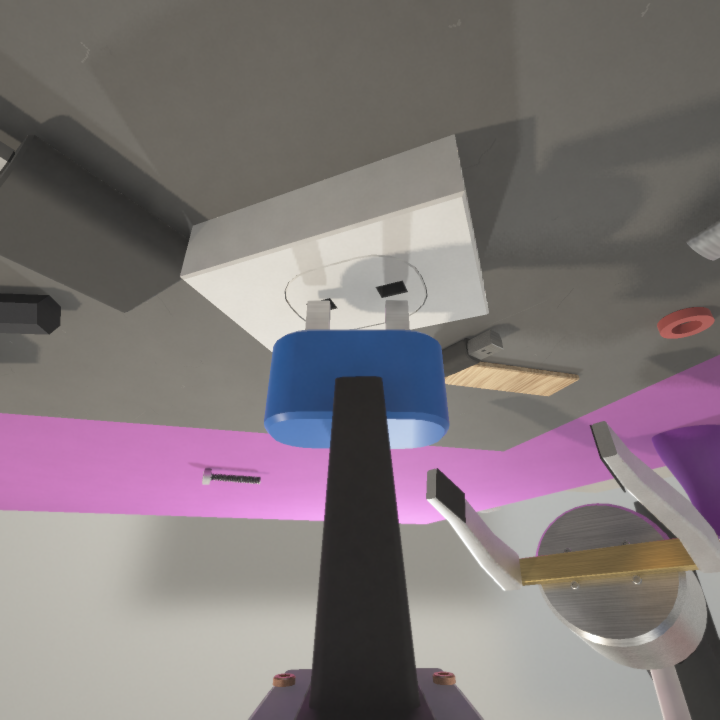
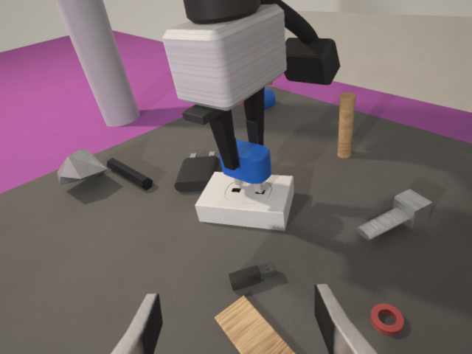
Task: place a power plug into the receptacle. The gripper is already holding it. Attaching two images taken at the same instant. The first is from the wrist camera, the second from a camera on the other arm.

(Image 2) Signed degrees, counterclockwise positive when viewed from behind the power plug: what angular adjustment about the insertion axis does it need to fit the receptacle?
+21.1
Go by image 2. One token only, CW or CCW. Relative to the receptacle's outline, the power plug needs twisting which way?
CCW
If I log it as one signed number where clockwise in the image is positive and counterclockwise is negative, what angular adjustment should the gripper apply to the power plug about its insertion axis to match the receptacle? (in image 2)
-21.1°
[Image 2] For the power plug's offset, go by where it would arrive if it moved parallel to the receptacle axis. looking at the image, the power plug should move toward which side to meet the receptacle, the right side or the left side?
the left side
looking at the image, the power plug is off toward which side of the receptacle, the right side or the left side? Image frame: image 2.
the right side
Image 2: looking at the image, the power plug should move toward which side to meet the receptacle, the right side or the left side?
the left side
